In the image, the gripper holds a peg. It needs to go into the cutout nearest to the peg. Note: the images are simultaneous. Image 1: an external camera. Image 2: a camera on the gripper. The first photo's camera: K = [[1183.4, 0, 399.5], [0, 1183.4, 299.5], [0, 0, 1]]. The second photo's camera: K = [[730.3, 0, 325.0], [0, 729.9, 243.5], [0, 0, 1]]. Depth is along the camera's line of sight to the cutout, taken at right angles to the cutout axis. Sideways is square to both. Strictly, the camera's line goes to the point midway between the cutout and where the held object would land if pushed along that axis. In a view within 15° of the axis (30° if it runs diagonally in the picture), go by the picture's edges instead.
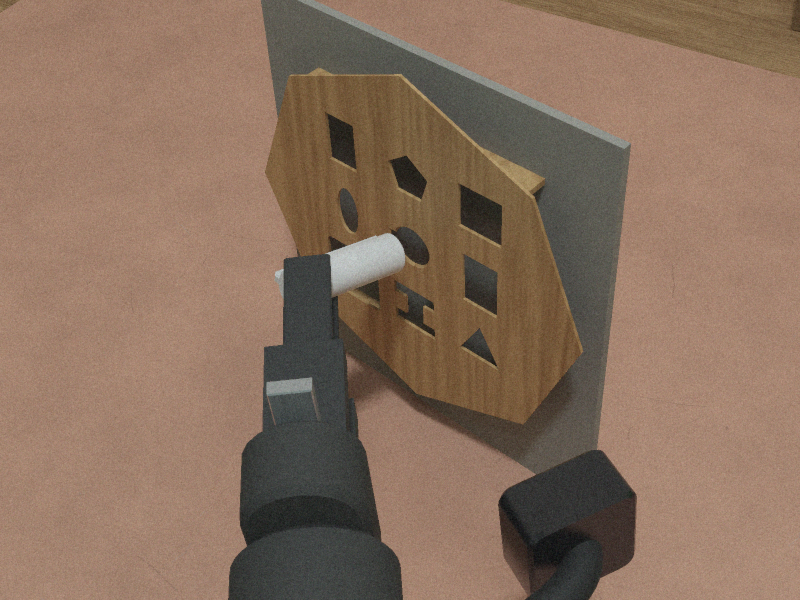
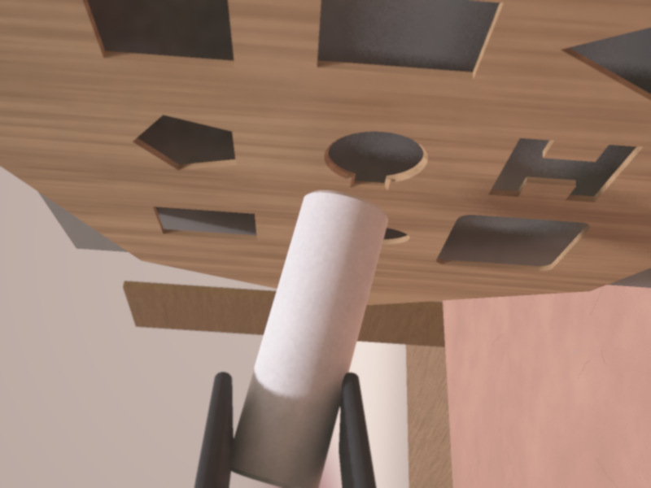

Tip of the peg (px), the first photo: (393, 252)
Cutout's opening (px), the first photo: (411, 247)
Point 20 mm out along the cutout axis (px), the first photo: (381, 270)
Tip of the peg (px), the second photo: (346, 206)
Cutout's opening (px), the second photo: (375, 159)
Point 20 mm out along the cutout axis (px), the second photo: (373, 244)
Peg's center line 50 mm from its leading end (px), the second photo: (280, 447)
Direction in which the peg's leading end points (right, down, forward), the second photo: [0.26, -0.93, 0.25]
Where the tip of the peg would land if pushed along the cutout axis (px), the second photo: (349, 156)
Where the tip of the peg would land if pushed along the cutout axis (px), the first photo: (411, 238)
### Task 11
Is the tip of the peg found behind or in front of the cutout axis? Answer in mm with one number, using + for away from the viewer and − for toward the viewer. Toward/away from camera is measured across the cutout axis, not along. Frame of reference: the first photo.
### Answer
-4.8
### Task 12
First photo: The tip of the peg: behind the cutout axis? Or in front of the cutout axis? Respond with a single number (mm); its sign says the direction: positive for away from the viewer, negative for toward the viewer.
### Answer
-4.8
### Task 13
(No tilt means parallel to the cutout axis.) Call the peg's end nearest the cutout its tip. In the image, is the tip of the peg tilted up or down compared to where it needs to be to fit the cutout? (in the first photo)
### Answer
down
